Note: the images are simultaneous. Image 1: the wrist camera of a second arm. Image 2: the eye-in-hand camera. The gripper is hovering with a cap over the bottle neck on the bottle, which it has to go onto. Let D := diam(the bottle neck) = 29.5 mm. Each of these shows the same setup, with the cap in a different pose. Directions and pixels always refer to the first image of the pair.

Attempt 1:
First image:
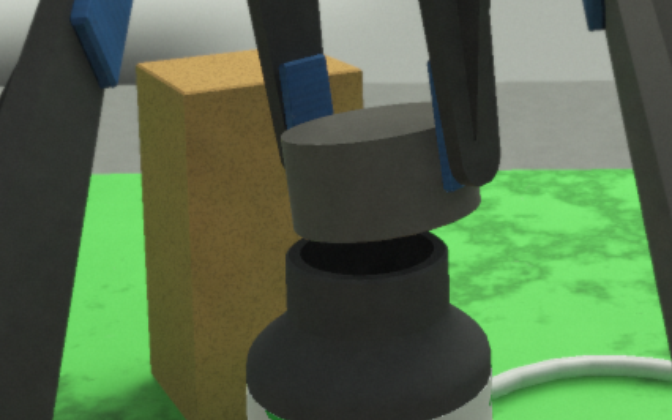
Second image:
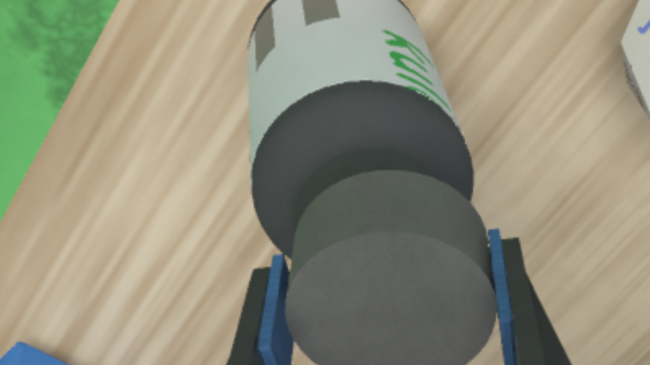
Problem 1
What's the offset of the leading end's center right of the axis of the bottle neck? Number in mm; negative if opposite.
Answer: +4
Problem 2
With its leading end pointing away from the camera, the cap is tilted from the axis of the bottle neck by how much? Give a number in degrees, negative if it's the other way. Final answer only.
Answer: -5
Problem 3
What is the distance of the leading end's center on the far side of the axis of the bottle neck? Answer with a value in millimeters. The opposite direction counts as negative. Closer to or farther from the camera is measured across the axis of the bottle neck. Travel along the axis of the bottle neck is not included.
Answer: +1
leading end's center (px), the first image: (388, 214)
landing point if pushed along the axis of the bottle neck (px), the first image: (388, 247)

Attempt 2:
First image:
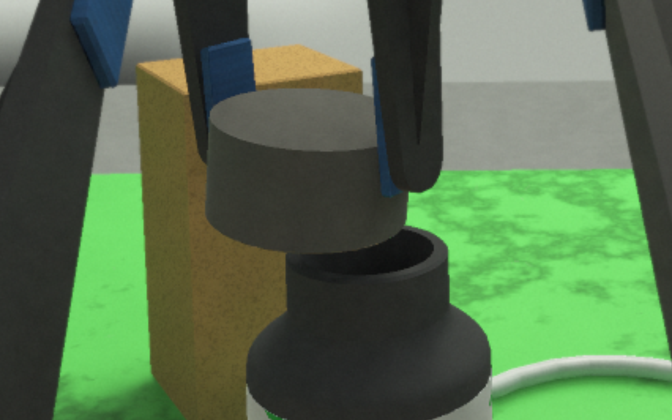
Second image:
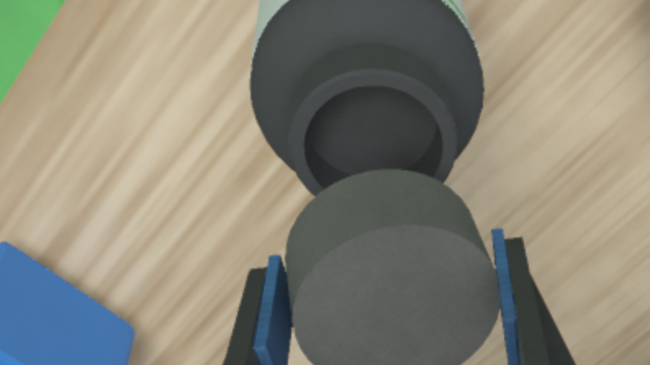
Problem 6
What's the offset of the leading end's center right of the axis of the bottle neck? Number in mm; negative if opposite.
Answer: -10
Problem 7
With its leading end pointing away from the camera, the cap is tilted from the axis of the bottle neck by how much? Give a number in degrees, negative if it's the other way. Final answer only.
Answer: +3
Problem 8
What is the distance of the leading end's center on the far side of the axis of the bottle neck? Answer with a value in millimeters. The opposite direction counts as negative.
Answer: -10
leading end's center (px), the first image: (307, 212)
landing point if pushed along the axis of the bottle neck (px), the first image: (308, 274)
